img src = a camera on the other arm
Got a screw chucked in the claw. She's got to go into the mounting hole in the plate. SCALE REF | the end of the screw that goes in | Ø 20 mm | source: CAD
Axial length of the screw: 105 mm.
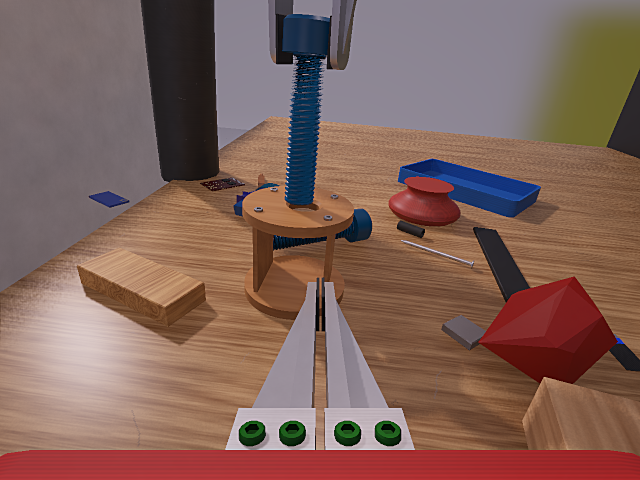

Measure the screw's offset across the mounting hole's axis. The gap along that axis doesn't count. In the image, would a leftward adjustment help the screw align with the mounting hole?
No
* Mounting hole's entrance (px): (304, 204)
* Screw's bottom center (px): (299, 200)
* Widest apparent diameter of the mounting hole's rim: 31 px
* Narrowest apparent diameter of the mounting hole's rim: 11 px
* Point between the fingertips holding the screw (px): (308, 66)
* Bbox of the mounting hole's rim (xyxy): [288, 198, 319, 210]
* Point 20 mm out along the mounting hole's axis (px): (305, 175)
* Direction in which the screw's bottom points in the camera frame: [-0.09, 0.90, 0.42]
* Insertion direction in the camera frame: [-0.08, 0.89, 0.45]
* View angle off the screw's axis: 71°
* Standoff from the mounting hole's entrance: 3 mm
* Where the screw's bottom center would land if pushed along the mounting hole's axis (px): (298, 204)
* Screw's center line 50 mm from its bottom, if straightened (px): (302, 123)
